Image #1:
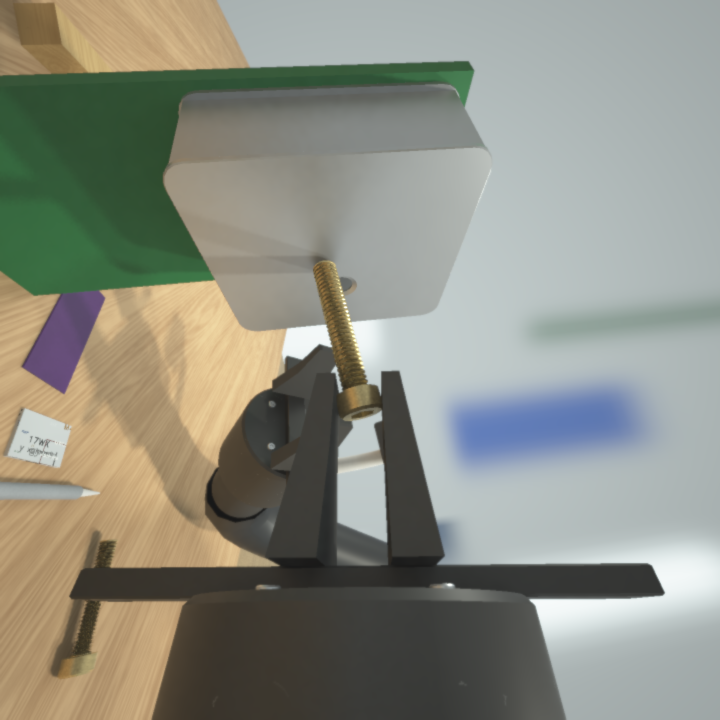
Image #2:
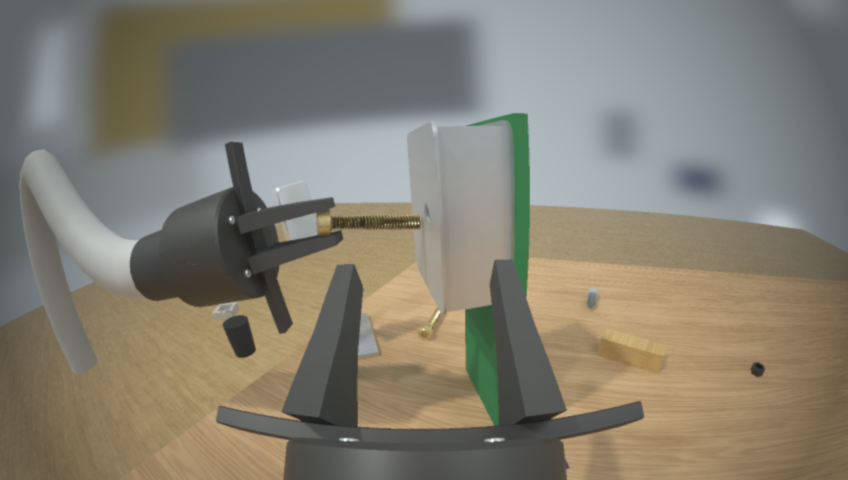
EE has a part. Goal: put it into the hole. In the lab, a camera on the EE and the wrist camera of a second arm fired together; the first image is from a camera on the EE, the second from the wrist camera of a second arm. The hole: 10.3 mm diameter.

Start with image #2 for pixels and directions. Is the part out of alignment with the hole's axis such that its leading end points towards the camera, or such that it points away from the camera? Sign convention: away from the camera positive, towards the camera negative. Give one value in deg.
5.4

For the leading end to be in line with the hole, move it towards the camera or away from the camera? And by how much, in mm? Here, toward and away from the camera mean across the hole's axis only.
Towards, 16.0 mm

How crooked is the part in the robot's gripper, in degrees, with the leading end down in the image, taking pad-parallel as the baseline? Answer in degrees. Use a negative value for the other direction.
13.5

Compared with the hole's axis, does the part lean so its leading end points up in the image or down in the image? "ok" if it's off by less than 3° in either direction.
Down
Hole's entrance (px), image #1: (341, 286)
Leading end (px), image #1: (324, 267)
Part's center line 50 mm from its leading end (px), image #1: (353, 378)
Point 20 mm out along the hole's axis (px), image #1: (346, 322)
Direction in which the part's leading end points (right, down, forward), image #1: [-0.25, -0.89, 0.38]
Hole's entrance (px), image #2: (426, 214)
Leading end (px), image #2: (419, 221)
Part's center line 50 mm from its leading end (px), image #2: (339, 222)
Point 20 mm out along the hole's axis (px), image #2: (392, 218)
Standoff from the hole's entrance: 1.9 mm
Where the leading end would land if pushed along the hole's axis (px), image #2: (422, 221)
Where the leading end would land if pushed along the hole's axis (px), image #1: (323, 264)

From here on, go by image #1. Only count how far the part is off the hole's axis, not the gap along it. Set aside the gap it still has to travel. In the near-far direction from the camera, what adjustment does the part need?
Move it farther from the camera.

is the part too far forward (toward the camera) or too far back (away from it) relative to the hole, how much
too far forward, 15.1 mm

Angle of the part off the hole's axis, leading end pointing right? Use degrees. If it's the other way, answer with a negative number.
-6.6

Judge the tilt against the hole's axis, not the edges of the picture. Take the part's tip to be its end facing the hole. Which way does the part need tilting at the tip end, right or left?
Right
